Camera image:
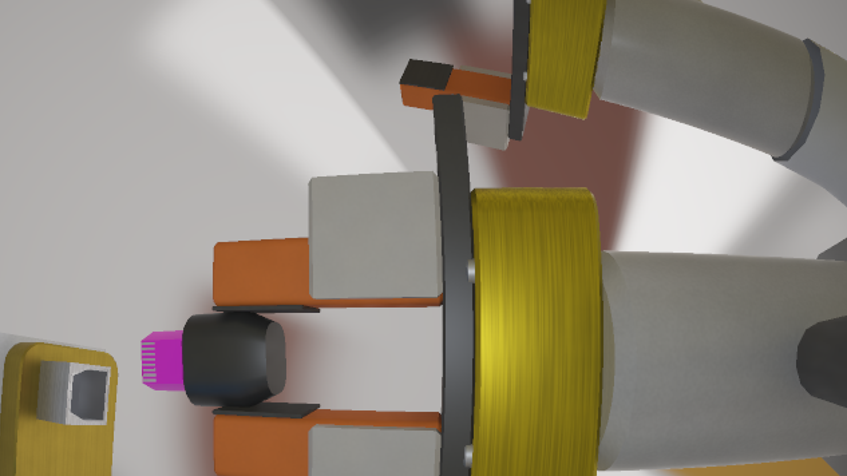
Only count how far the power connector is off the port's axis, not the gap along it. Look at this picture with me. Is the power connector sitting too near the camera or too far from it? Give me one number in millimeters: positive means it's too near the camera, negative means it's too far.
+4 mm

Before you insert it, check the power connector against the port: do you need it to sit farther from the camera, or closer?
Farther

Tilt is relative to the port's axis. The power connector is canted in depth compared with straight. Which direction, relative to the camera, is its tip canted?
Toward the camera

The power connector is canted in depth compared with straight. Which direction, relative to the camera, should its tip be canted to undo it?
Away from the camera

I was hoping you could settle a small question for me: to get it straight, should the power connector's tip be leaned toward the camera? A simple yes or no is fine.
No

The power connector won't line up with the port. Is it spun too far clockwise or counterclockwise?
It's spun 7.7° too far counterclockwise.

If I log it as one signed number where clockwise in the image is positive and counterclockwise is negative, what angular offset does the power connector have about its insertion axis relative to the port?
-7.7°

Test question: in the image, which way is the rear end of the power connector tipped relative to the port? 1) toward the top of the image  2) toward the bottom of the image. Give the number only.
1

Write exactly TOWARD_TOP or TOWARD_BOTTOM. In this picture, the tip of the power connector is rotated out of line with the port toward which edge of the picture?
TOWARD_BOTTOM

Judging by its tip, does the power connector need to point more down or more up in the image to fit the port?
up

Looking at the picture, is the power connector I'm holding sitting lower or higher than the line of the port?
higher
